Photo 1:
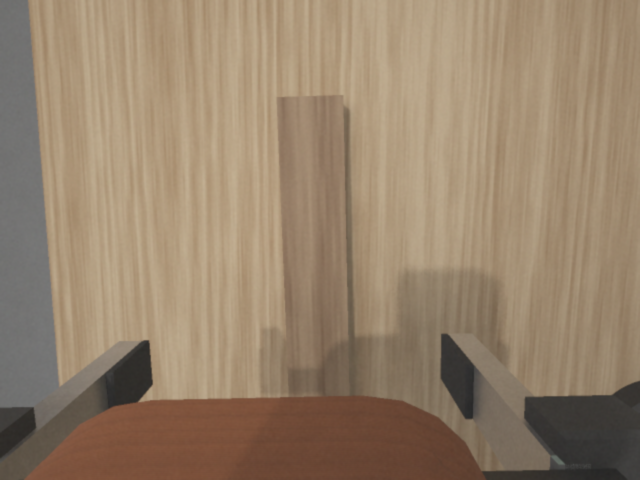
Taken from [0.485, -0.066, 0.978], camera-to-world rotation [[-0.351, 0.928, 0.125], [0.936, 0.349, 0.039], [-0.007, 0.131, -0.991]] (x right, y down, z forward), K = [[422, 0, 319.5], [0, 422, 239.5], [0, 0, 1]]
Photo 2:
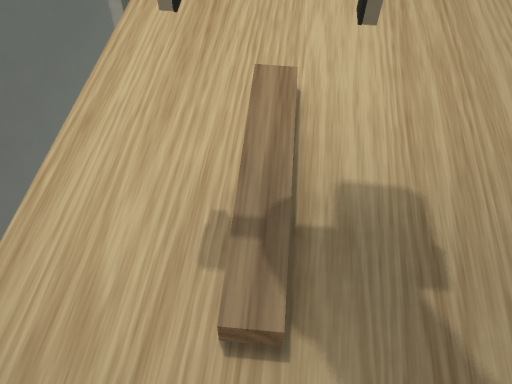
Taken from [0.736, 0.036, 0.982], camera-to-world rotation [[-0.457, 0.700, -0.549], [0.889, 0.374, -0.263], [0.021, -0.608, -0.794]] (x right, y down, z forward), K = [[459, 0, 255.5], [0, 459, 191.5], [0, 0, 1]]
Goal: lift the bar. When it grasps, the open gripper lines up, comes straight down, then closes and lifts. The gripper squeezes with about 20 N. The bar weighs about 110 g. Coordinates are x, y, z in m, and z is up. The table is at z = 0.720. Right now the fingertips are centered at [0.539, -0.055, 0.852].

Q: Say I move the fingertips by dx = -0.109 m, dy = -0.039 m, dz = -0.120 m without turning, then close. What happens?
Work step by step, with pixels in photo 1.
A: Open fingertips: [229, 76] and [391, 72]
Their height above the table: 0.012 m
Way in: clear.
Between the pads: nothing. They close 0.006 m to the side of it.
Answer: The fingers miss it, and close on air.

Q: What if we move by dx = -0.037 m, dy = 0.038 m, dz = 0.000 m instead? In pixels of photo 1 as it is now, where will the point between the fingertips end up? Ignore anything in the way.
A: [453, 293]

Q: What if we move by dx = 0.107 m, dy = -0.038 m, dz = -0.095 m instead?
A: [178, 435]
